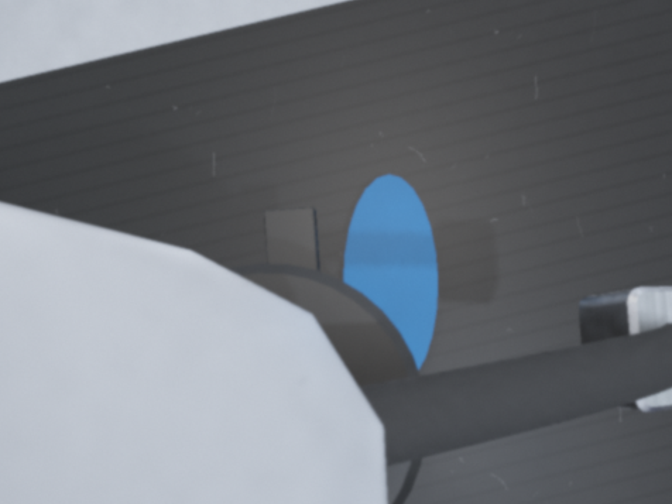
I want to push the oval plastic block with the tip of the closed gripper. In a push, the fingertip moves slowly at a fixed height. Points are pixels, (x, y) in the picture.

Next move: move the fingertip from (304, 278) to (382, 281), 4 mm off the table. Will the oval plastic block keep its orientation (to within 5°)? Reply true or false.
true
